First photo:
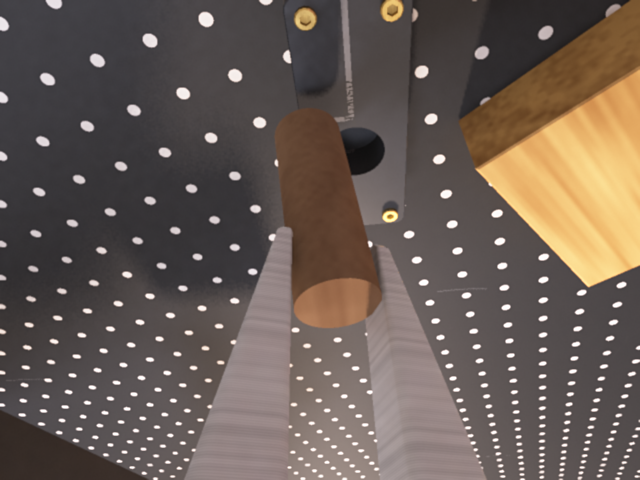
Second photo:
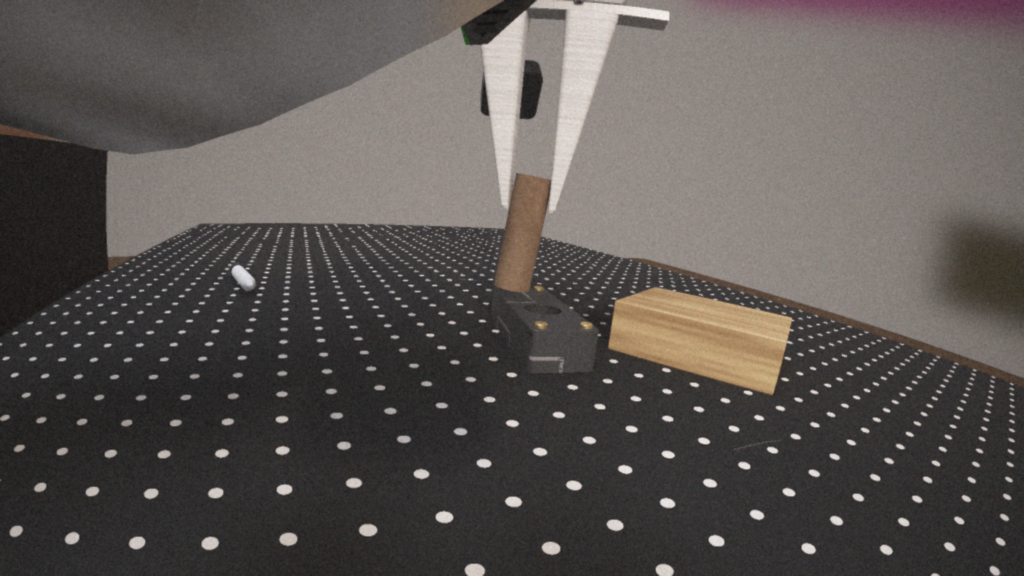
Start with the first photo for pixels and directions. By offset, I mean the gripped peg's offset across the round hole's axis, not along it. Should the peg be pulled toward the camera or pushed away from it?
pushed
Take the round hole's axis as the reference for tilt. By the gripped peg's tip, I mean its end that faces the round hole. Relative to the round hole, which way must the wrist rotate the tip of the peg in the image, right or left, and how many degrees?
Right, 6.1 degrees
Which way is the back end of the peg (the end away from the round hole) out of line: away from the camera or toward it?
Away from the camera
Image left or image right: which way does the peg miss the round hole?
Image left
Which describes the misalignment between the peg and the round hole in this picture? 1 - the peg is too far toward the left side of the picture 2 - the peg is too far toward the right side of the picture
1
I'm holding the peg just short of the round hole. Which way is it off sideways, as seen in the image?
Left.
